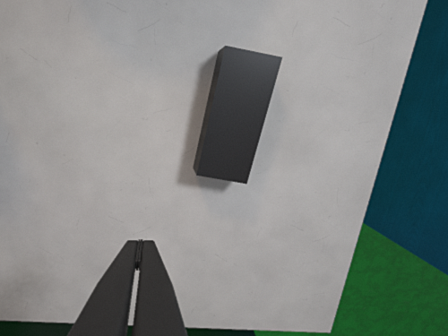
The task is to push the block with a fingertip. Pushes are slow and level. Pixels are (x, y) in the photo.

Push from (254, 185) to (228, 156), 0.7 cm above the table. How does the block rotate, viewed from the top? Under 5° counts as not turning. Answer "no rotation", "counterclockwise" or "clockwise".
clockwise
